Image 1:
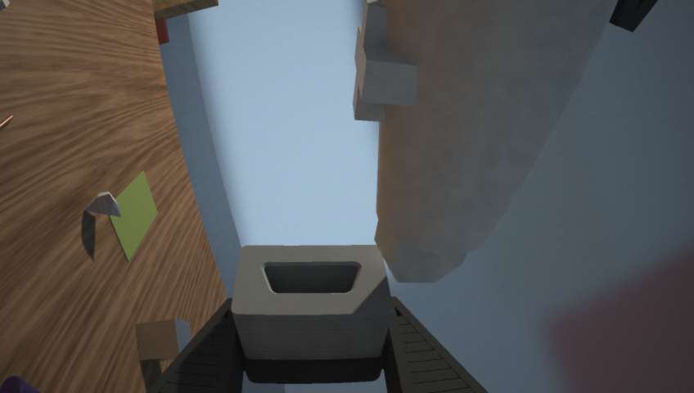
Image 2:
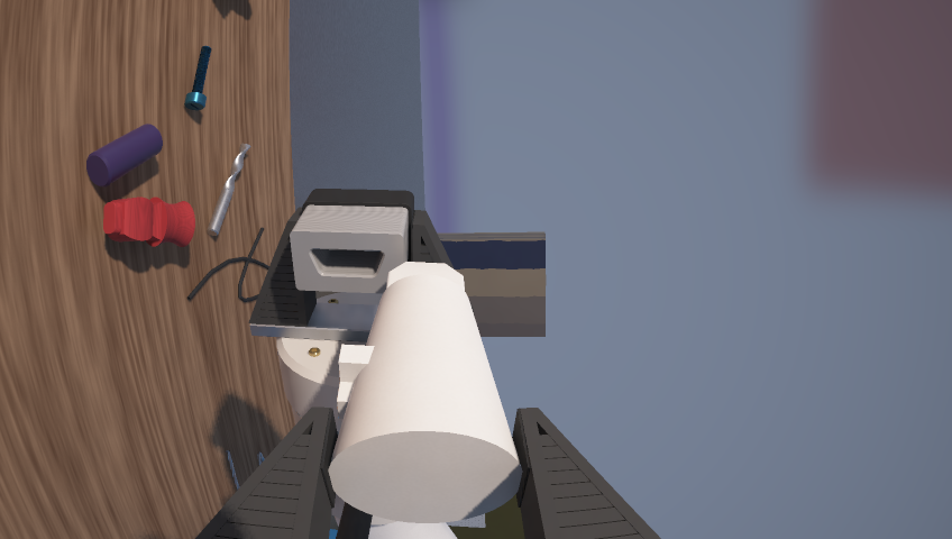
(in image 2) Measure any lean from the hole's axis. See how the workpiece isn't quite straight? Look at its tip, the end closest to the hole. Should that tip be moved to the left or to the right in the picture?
Right
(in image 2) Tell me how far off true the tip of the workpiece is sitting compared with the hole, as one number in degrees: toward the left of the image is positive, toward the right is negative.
2.5°
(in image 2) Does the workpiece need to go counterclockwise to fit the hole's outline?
Yes
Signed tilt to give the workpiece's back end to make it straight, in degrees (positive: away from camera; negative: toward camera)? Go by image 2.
-2.5°
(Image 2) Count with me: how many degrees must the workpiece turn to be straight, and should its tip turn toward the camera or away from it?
2.5 degrees, away from the camera.
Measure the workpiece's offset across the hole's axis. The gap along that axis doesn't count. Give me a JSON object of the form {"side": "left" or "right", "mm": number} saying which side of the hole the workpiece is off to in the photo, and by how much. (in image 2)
{"side": "right", "mm": 27.4}
